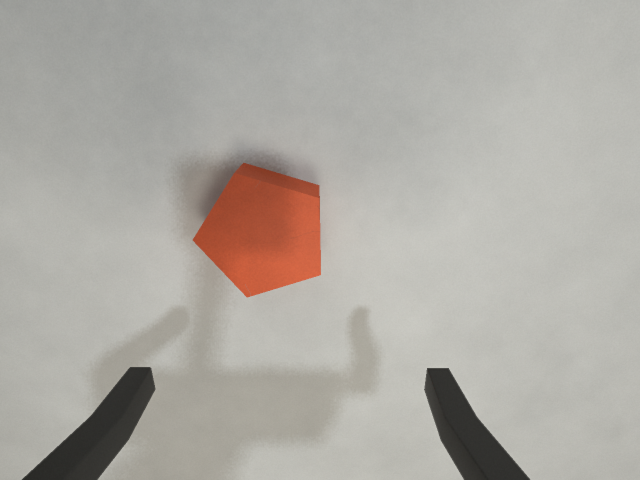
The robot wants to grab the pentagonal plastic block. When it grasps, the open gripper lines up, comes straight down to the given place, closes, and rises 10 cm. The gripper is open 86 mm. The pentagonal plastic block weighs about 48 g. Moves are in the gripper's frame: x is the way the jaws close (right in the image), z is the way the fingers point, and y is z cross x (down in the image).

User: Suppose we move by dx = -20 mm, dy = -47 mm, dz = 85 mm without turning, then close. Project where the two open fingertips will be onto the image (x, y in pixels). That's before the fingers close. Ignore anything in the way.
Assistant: [164, 171] and [348, 172]

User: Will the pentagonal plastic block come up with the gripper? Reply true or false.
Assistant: false
